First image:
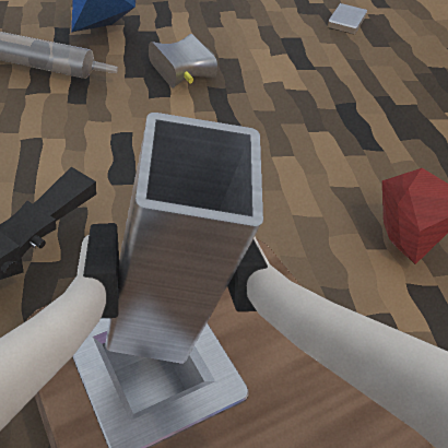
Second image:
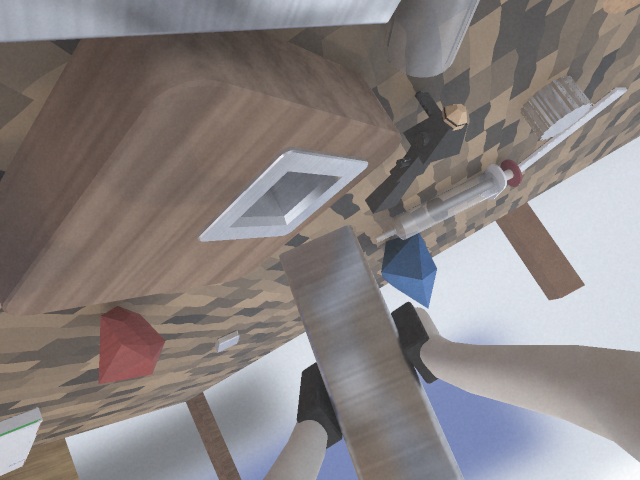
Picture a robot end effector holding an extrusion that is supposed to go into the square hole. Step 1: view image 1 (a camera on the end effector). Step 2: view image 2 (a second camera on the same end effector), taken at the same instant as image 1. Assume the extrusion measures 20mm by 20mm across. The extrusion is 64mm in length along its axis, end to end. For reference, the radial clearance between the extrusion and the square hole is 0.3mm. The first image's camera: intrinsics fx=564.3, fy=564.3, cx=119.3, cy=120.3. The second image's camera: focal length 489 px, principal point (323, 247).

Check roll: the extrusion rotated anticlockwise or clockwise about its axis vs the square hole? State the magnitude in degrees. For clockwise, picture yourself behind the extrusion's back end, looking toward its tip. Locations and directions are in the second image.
31° clockwise
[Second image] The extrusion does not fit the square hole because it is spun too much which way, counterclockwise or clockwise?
clockwise
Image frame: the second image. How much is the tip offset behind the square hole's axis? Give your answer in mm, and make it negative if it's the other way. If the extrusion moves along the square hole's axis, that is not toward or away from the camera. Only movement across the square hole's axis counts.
+1
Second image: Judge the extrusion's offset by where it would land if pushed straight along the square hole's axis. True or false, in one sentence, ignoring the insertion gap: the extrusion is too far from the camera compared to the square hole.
True, it is too far from the camera.
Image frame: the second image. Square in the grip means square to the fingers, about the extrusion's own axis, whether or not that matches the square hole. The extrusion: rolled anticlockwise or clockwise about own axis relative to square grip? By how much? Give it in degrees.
9° clockwise
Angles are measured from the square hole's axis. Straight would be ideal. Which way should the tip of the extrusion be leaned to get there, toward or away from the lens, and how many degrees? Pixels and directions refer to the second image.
Toward the lens, 10°
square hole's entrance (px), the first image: (152, 358)
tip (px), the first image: (149, 316)
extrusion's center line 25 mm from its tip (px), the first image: (165, 272)
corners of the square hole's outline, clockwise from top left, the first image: (101, 340), (168, 313), (205, 377), (133, 410)
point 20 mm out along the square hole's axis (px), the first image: (155, 315)
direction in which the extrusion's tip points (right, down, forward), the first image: [-0.09, 0.65, 0.75]
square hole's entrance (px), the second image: (287, 201)
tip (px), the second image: (322, 253)
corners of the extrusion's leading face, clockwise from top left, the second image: (277, 255), (350, 223), (361, 252), (297, 279)
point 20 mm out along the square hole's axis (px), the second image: (321, 263)
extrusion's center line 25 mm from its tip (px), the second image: (356, 339)
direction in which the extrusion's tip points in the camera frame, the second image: [-0.34, -0.84, 0.42]
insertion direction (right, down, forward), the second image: [-0.47, -0.85, 0.26]
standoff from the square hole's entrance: 17 mm
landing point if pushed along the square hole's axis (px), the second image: (292, 200)
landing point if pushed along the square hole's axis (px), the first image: (147, 353)
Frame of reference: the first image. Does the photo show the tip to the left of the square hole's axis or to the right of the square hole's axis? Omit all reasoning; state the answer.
left
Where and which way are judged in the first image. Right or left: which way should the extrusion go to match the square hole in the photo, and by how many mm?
Right, 1 mm
